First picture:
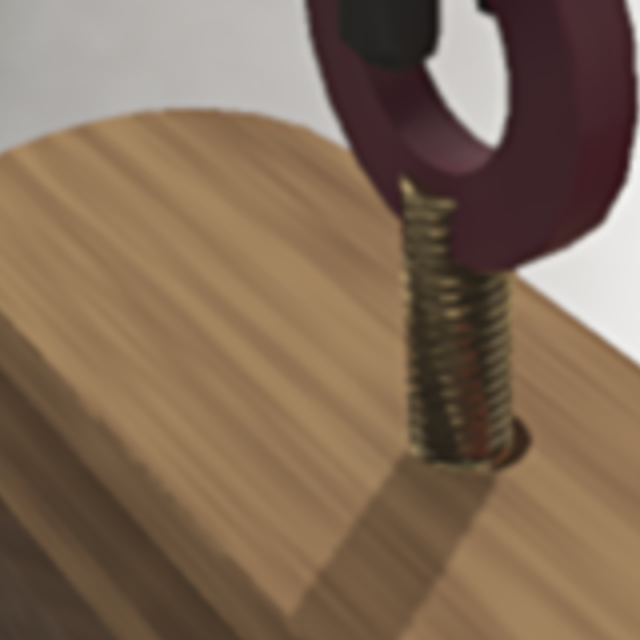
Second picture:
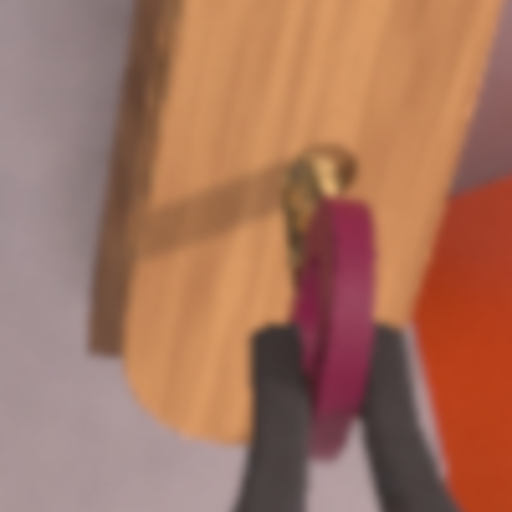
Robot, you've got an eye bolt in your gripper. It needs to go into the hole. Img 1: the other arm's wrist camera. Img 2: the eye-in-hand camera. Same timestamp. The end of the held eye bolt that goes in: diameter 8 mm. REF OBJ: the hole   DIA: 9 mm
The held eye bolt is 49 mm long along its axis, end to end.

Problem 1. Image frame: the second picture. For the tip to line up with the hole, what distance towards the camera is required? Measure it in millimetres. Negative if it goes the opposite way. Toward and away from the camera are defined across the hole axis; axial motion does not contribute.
0.3
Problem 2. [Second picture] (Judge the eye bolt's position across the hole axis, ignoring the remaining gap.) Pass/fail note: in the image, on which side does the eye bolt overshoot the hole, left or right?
Left
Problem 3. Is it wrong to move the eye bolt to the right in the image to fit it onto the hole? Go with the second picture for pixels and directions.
No
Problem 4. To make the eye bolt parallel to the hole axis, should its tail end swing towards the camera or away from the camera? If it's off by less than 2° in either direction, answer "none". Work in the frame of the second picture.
away
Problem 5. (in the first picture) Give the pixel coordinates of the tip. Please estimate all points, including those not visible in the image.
x=459, y=443
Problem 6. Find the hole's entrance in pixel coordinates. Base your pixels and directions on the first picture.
x=472, y=437
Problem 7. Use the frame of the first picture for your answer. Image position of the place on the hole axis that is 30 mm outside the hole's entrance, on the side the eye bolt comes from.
x=495, y=80
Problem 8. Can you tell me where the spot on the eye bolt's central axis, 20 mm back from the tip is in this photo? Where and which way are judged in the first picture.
x=457, y=212
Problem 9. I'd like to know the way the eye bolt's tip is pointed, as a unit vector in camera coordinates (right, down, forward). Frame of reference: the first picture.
[0.06, 0.81, 0.58]
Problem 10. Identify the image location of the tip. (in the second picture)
x=309, y=179
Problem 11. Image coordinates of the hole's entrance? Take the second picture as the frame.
x=325, y=170
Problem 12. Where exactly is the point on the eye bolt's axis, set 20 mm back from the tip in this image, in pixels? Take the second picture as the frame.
x=318, y=264
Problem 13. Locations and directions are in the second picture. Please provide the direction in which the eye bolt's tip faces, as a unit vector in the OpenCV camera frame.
[0.00, -0.51, 0.86]
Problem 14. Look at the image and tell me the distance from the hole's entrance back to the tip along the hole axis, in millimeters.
0.9
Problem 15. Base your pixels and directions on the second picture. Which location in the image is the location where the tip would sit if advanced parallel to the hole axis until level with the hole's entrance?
x=308, y=175
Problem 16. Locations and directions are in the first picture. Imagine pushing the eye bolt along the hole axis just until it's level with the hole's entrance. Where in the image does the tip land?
x=459, y=453
